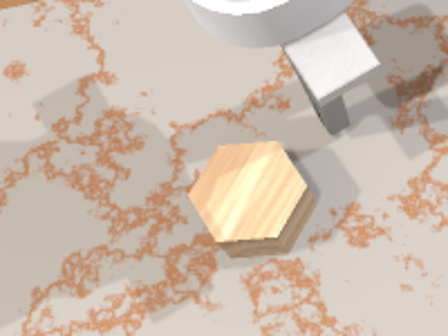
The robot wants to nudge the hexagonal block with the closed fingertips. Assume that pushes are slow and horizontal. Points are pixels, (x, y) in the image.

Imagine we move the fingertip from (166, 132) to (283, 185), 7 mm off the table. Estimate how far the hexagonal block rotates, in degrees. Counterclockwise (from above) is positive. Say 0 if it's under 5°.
-49
